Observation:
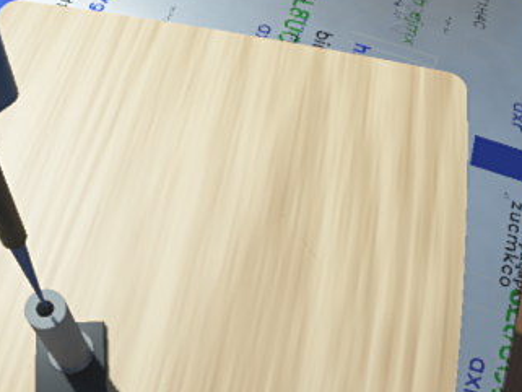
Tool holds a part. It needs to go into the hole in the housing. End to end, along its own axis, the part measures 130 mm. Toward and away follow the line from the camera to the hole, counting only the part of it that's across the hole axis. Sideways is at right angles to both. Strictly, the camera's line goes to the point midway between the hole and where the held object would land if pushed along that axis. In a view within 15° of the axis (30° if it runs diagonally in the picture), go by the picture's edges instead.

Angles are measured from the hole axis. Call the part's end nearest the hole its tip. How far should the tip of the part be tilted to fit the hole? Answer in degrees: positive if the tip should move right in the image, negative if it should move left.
+2°
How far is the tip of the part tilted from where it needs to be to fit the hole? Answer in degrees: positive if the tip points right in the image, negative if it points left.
-2°
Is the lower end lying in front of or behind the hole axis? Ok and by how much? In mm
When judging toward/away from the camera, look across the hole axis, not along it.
0.8 mm in front
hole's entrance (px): (44, 308)
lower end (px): (44, 304)
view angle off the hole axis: 24 degrees
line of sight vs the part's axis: 24 degrees
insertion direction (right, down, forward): [0.01, 0.59, 0.81]
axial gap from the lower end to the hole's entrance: 5.2 mm
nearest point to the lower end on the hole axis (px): (41, 303)
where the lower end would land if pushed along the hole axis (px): (47, 309)
